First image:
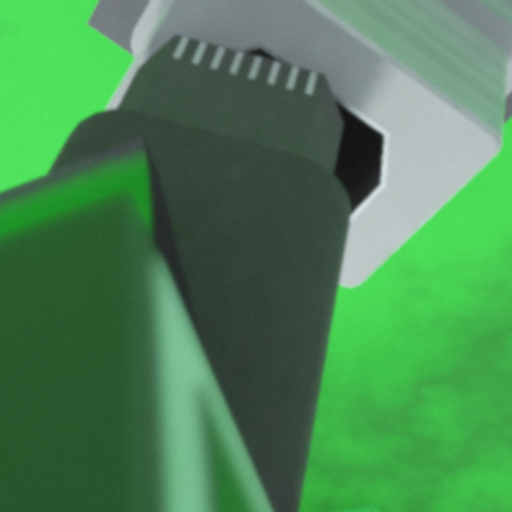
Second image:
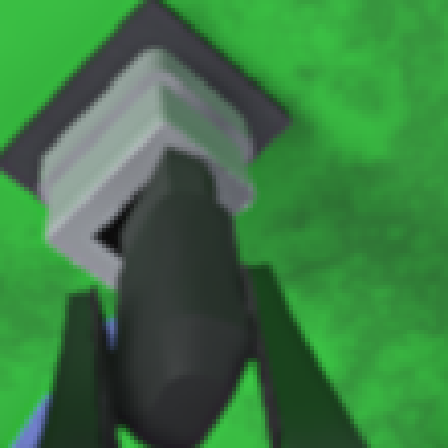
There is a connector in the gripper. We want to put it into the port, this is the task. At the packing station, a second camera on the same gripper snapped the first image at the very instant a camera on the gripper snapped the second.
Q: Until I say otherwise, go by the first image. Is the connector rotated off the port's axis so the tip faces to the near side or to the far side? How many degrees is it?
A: 1° to the near side
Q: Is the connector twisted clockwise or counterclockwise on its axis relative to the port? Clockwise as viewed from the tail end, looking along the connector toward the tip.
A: counterclockwise
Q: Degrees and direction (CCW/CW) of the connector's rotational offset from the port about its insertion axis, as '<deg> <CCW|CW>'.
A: 20 CCW
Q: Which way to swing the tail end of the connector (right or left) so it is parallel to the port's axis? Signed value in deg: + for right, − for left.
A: -3
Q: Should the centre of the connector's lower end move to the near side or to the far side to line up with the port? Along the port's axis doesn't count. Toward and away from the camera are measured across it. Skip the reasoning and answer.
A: far side
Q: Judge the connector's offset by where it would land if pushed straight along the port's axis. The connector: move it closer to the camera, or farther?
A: Farther
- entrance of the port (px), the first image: (289, 133)
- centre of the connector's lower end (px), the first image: (237, 104)
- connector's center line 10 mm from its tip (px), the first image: (214, 168)
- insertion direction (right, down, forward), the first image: [0.29, -0.68, 0.67]
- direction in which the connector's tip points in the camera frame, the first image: [0.25, -0.71, 0.66]
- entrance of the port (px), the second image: (149, 218)
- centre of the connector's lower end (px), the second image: (171, 199)
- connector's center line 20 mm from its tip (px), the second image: (175, 275)
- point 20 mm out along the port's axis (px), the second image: (155, 291)
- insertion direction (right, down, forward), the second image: [-0.03, -0.45, 0.89]
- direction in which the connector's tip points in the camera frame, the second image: [0.00, -0.48, 0.88]
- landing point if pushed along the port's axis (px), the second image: (171, 197)
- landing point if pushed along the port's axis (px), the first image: (239, 100)
